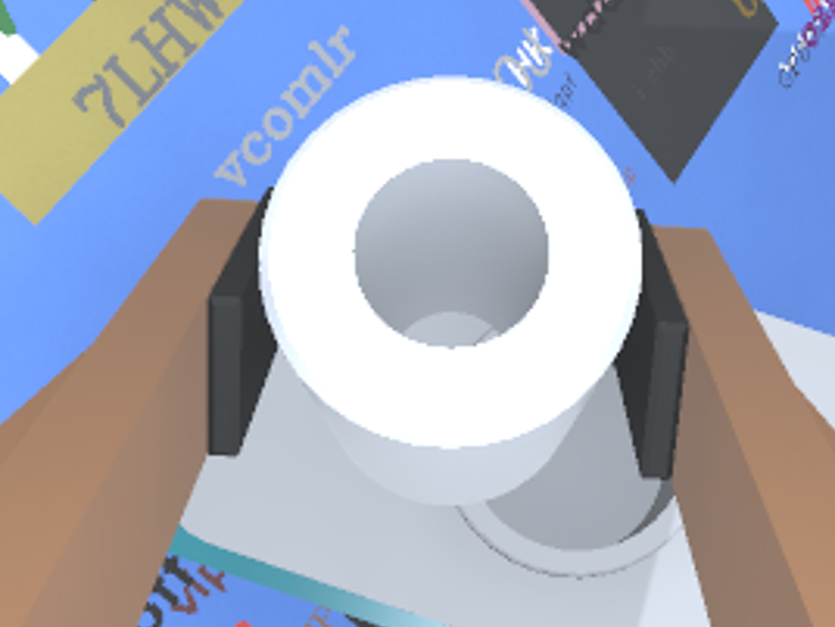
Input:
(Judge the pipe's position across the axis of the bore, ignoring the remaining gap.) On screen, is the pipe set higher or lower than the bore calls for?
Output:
higher

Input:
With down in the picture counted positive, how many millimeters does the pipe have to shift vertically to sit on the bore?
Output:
3.4 mm

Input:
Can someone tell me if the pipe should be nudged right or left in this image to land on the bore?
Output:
It should be nudged right.
